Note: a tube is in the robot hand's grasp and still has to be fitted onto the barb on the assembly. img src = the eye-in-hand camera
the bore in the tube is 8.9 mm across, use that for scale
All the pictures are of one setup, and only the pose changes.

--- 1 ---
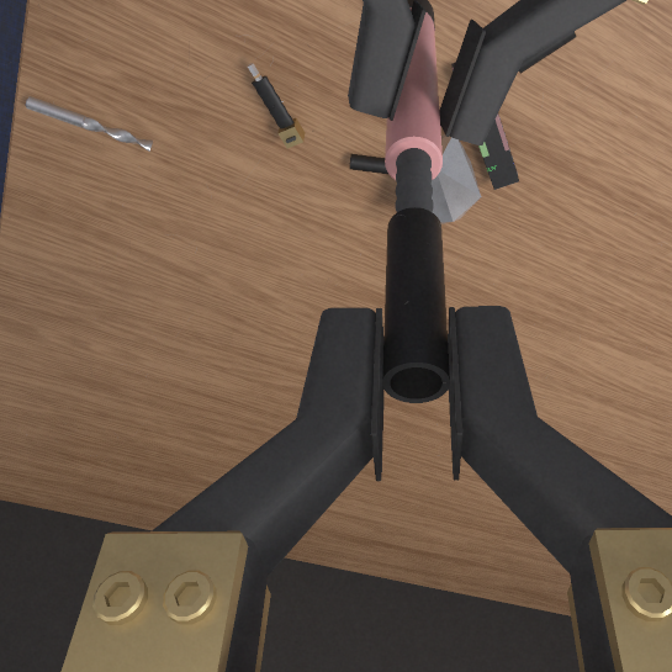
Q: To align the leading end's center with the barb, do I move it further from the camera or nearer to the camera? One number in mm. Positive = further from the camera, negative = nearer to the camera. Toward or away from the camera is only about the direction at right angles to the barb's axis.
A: 0.0

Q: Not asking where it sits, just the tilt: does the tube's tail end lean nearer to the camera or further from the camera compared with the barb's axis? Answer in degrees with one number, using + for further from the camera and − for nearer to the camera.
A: 0

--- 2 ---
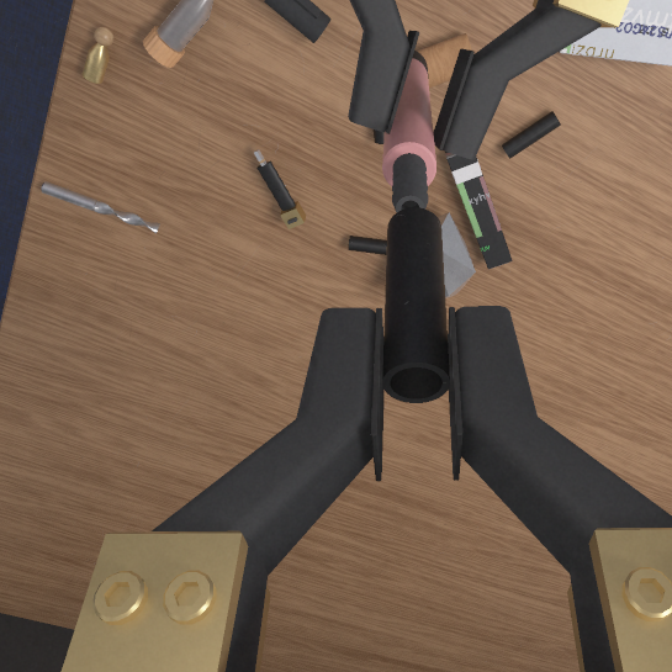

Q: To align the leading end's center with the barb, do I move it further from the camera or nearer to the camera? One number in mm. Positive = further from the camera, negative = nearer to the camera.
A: 1.0

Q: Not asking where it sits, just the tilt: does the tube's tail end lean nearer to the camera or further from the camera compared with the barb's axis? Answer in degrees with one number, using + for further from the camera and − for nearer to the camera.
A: 10

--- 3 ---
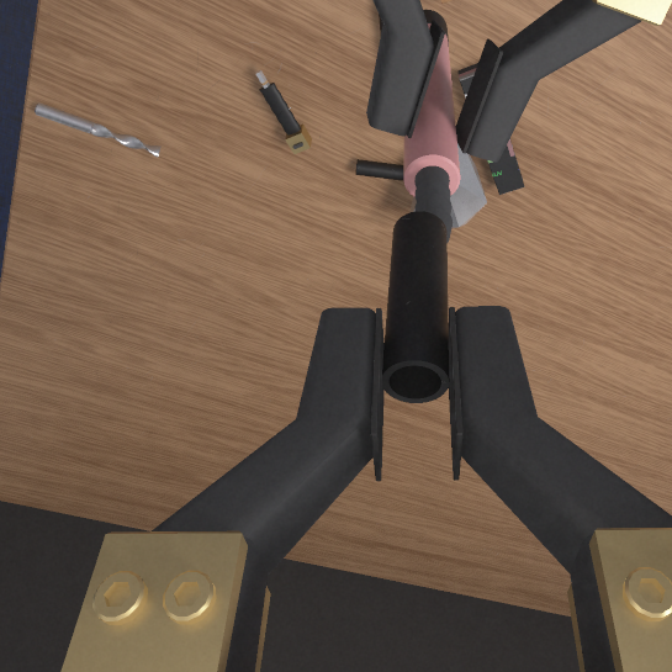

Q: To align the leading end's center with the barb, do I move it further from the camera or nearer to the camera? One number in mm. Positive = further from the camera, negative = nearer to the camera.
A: 3.8

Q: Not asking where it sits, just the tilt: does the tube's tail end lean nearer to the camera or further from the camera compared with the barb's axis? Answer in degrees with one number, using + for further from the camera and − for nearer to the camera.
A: -2

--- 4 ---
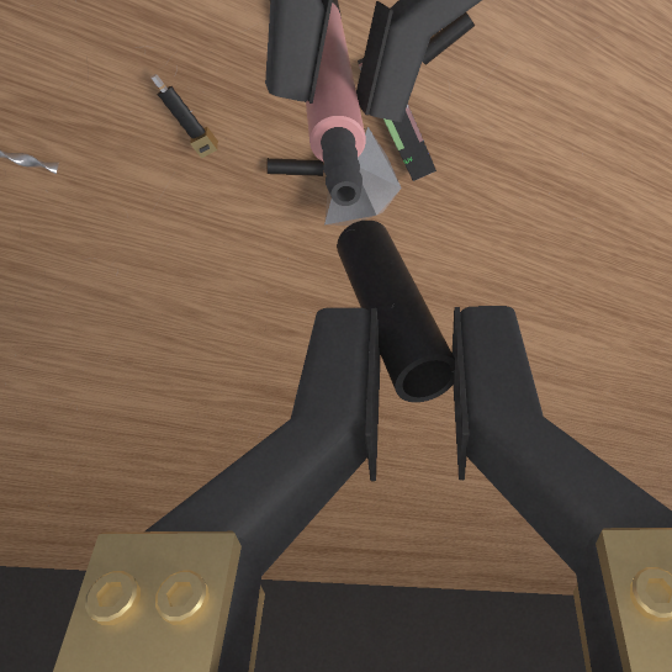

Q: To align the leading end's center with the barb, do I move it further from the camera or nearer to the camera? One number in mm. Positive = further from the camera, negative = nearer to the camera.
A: -3.2

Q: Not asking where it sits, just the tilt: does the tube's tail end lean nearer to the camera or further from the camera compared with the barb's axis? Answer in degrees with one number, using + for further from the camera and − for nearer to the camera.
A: -3

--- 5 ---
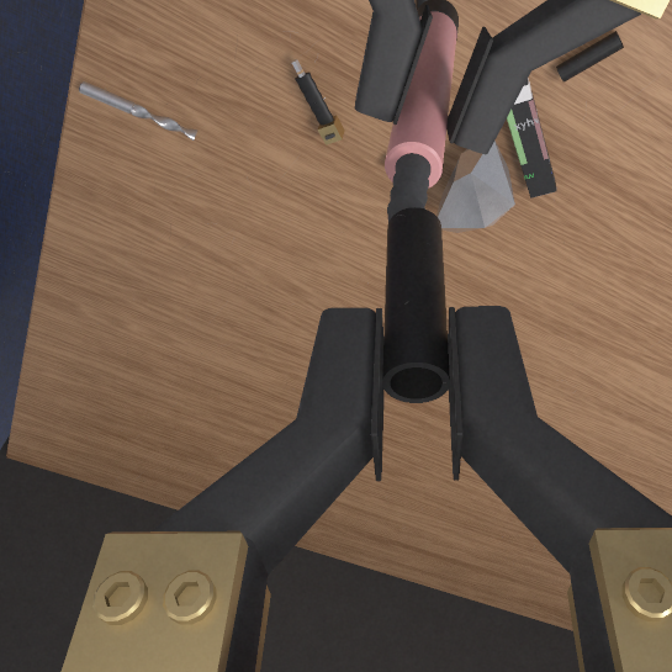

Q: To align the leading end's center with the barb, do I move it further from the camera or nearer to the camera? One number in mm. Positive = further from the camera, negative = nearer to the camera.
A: 0.7

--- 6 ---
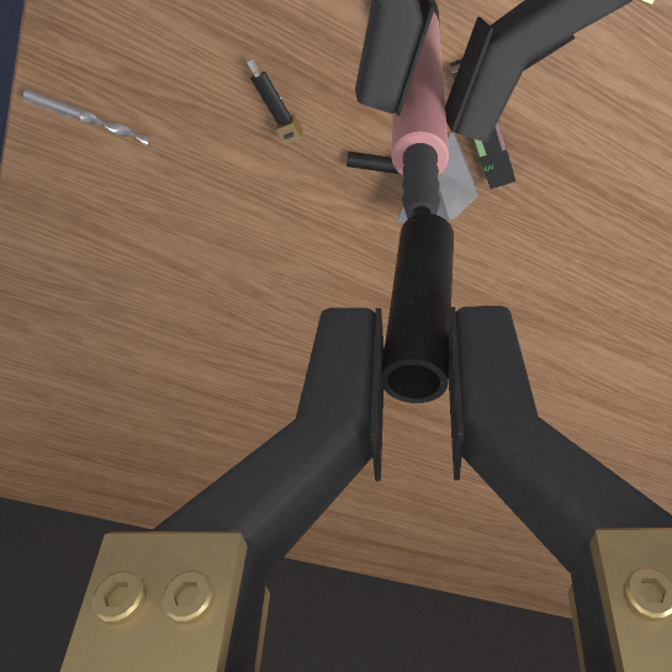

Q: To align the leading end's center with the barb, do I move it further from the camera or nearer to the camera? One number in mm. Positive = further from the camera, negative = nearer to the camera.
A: -1.6

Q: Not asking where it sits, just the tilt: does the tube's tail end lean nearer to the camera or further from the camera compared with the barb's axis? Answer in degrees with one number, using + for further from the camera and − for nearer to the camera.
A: -3

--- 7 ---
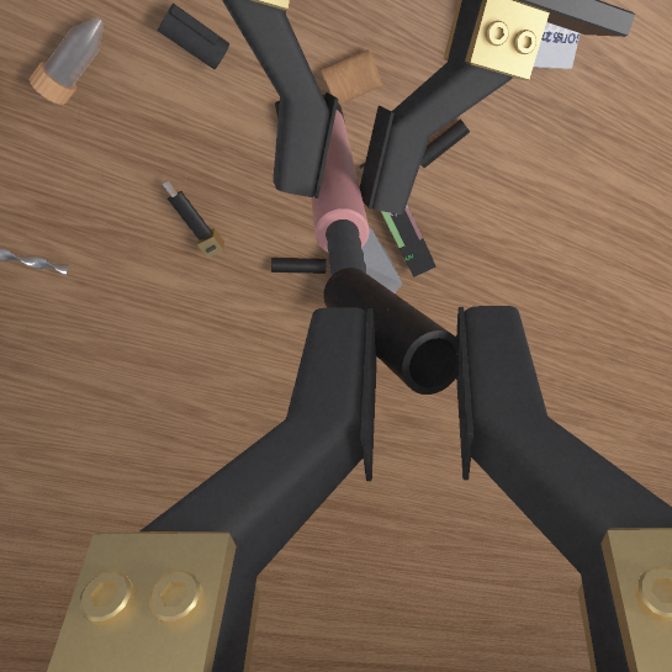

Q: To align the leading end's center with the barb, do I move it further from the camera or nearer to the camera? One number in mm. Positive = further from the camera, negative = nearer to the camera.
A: 1.3

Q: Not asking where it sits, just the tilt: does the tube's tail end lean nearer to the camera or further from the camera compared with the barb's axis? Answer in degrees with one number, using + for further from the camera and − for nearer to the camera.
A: -15

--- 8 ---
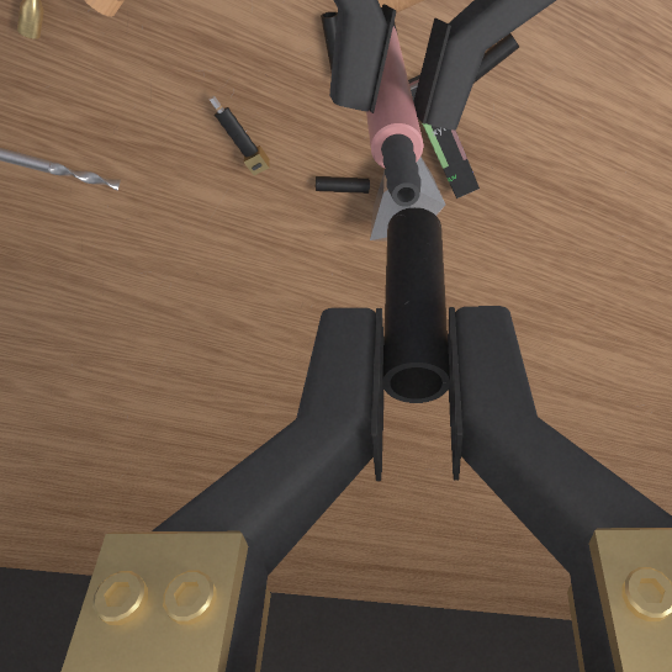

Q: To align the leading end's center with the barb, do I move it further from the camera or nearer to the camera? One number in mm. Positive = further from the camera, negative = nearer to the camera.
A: 4.3

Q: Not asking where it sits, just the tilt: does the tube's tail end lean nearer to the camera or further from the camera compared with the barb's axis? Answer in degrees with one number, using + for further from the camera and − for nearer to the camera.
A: 2
